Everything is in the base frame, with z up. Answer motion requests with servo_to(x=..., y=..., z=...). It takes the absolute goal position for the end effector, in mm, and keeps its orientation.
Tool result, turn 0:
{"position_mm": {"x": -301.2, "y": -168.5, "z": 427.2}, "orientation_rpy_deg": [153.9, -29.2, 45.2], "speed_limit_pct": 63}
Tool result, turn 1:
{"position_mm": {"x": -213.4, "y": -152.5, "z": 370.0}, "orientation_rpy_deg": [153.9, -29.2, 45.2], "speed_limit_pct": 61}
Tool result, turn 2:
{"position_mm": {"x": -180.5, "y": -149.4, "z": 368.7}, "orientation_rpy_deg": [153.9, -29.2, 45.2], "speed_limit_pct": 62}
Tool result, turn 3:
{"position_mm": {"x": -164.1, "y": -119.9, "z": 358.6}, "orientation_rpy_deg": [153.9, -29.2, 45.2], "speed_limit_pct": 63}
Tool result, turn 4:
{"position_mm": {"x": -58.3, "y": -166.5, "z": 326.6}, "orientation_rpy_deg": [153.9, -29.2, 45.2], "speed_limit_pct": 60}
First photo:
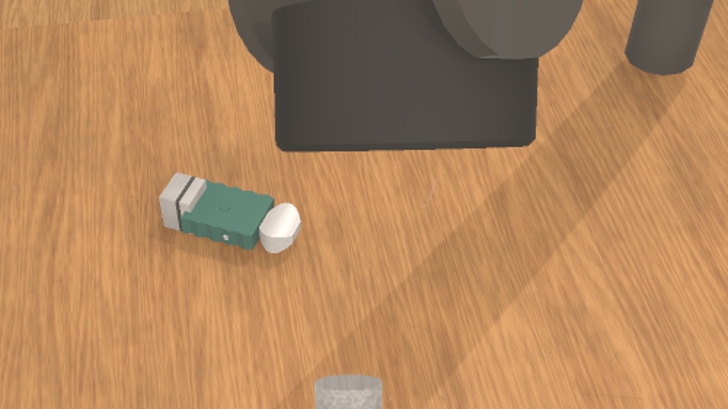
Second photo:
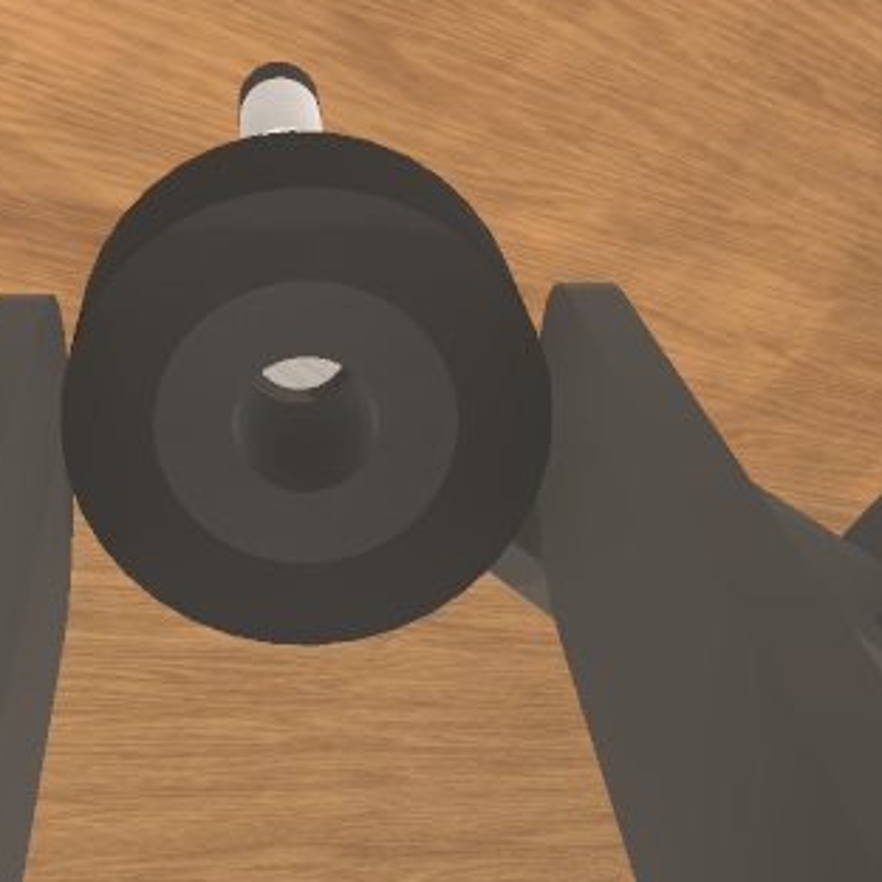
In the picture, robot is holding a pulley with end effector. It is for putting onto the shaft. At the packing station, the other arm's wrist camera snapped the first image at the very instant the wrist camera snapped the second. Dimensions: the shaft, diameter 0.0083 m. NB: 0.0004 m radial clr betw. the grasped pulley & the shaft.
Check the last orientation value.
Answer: [153.9, -29.2, 45.2]

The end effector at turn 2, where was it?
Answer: {"x": -180.5, "y": -149.4, "z": 368.7}

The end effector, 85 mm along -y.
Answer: servo_to(x=-58.3, y=-251.5, z=326.6)
